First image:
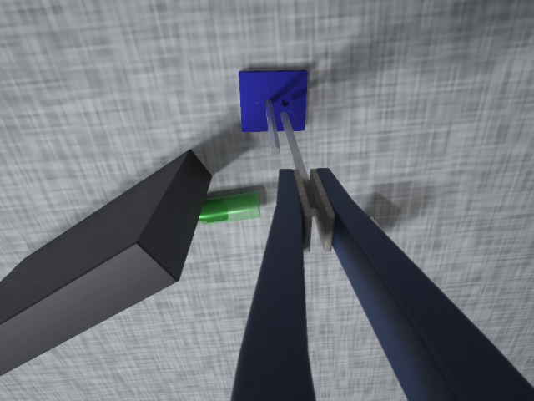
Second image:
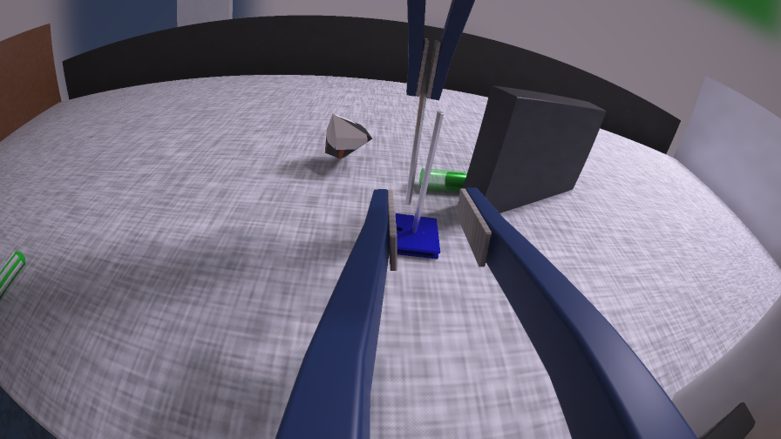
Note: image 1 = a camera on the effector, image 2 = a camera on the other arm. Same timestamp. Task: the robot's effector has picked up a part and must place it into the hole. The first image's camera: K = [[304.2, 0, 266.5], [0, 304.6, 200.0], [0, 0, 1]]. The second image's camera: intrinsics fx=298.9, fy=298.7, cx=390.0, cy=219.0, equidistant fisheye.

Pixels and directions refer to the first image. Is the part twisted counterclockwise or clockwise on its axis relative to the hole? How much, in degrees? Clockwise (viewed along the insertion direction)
Can't tell exactly from this view: somewhere between 12.0° clockwise and 22.0° counterclockwise. A closer look or another angle would help.
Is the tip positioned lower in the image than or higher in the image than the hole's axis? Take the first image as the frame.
lower
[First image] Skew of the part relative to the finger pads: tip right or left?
left
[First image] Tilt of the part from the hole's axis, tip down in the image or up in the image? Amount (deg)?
up, 5.7°
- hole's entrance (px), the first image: [285, 102]
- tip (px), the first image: [283, 114]
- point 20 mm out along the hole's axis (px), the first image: [288, 111]
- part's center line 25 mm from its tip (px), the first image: [289, 133]
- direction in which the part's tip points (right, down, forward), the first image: [-0.06, -0.57, 0.82]
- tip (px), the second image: [407, 203]
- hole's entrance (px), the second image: [399, 229]
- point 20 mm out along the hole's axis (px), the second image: [404, 203]
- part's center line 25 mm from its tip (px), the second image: [413, 164]
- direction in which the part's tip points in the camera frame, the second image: [-0.10, 0.84, 0.54]
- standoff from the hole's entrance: 18.9 mm
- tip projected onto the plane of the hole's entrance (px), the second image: [403, 227]
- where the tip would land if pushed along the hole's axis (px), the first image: [281, 106]
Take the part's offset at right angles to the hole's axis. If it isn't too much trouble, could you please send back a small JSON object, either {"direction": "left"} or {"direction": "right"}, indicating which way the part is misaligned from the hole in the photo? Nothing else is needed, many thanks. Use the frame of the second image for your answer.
{"direction": "right"}
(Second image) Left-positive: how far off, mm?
-2.0 mm
